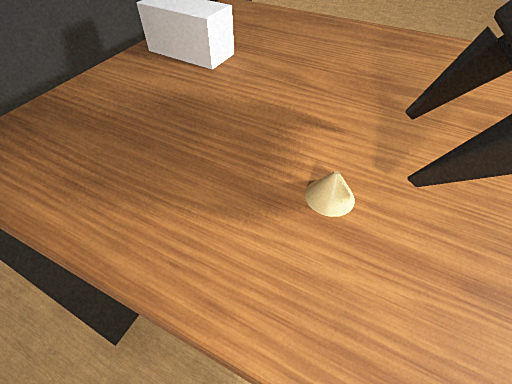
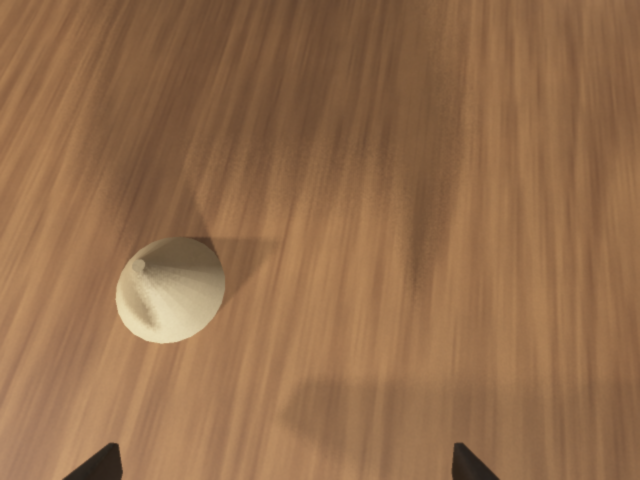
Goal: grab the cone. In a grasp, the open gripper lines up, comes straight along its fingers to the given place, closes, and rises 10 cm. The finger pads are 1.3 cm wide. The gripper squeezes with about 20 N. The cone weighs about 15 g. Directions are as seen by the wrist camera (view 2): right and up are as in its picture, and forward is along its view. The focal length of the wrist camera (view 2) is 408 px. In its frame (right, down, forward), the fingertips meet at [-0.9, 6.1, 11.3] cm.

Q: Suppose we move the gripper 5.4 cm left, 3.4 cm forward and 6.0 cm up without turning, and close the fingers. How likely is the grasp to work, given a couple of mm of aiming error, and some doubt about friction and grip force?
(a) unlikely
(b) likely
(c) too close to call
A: a
